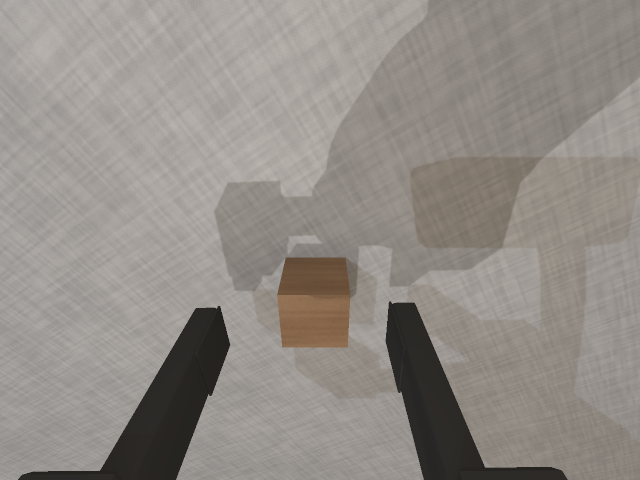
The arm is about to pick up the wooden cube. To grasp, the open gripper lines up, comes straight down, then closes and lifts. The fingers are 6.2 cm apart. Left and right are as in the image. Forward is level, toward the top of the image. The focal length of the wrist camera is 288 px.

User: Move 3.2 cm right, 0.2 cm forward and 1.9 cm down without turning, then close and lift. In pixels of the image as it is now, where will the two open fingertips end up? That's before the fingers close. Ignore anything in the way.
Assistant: (310, 290) and (452, 286)

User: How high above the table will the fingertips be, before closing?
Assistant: 0.7 cm

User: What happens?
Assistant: A finger hits the wooden cube on the way in.

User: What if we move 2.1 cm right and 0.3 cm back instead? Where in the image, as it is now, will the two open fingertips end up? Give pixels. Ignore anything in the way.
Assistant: (279, 332) and (440, 329)

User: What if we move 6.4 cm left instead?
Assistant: (62, 324) and (220, 320)

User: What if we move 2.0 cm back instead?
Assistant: (232, 361) and (381, 358)

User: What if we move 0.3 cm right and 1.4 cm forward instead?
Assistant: (229, 298) and (400, 293)

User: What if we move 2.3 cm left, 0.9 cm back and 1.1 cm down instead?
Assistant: (183, 322) and (325, 319)
